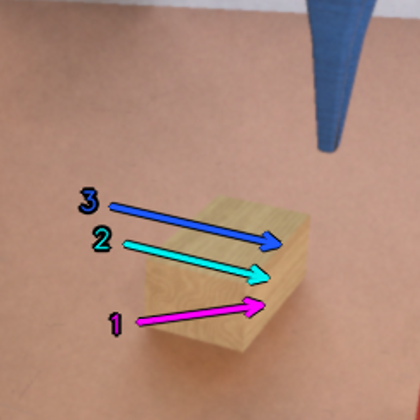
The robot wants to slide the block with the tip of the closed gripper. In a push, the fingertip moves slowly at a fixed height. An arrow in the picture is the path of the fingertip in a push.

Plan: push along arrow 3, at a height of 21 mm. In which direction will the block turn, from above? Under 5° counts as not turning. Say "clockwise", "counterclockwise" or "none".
clockwise
